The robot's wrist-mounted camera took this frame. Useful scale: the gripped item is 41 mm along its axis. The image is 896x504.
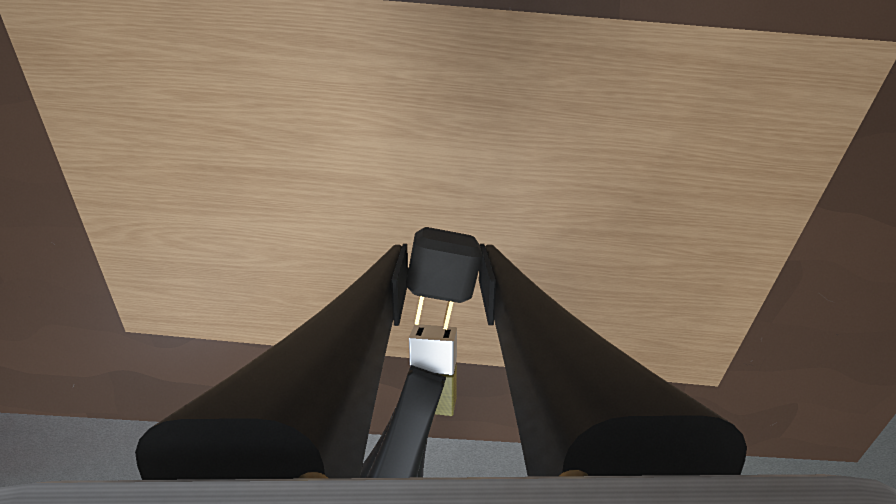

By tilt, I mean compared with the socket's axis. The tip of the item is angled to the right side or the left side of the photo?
It is angled to the left side.
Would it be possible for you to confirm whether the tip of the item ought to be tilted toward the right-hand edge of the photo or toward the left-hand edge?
It ought to be tilted toward the right-hand edge.
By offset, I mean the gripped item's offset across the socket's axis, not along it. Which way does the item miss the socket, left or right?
left
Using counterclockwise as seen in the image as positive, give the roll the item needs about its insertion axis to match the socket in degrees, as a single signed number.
-10
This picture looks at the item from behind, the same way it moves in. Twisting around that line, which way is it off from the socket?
Counterclockwise.
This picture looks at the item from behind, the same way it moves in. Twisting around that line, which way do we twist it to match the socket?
Clockwise.
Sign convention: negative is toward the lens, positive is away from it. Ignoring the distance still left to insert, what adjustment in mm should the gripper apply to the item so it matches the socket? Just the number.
5
